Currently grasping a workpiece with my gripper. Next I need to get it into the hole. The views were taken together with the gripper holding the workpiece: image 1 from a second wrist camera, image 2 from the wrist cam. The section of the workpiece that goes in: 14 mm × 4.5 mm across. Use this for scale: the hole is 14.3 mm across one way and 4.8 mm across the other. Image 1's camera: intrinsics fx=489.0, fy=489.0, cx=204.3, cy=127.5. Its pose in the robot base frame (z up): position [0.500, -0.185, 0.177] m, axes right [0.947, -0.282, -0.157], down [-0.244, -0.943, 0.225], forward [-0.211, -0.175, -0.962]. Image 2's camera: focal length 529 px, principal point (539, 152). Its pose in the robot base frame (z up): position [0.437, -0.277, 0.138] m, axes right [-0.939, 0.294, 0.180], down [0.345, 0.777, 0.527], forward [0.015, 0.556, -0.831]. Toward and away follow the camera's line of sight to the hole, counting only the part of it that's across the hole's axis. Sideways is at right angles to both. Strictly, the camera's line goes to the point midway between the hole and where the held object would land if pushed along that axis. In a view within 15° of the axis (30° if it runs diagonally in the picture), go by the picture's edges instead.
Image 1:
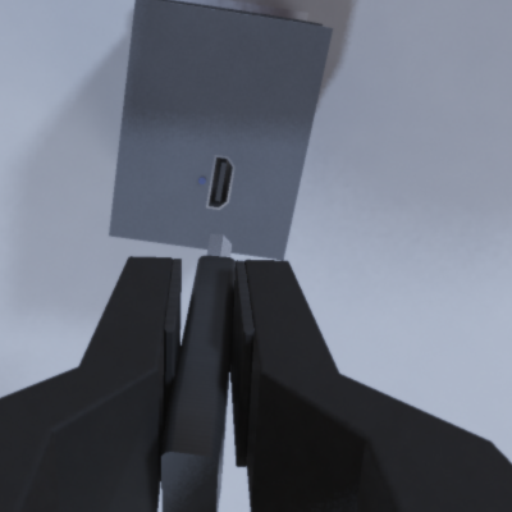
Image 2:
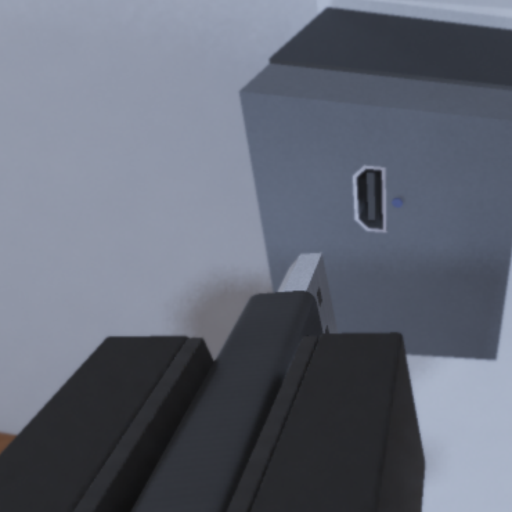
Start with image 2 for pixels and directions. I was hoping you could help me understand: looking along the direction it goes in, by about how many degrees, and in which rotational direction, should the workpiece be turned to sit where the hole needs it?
7° clockwise
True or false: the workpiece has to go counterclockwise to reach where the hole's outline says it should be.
False.
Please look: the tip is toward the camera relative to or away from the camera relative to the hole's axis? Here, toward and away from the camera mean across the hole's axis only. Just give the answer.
toward
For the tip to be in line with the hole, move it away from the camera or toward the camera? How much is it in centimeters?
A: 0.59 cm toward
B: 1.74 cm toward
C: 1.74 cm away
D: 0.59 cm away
D
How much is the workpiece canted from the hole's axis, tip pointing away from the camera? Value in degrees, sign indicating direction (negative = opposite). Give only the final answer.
9
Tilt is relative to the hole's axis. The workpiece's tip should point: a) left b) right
b
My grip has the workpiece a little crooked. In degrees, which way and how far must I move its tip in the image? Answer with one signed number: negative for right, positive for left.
-2°
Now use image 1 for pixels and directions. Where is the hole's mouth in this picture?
(221, 183)
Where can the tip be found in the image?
(220, 261)
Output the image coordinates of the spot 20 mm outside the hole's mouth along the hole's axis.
(223, 214)
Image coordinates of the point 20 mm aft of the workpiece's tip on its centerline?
(210, 332)
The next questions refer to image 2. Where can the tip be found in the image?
(313, 295)
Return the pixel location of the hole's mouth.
(370, 199)
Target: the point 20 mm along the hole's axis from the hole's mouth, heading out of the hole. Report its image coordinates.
(339, 274)
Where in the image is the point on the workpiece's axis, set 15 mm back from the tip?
(279, 384)
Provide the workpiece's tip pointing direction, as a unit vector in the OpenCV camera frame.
[-0.13, -0.41, 0.90]
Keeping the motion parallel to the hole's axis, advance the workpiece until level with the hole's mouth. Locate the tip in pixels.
(369, 172)
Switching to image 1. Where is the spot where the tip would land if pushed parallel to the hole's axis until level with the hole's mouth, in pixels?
(217, 204)
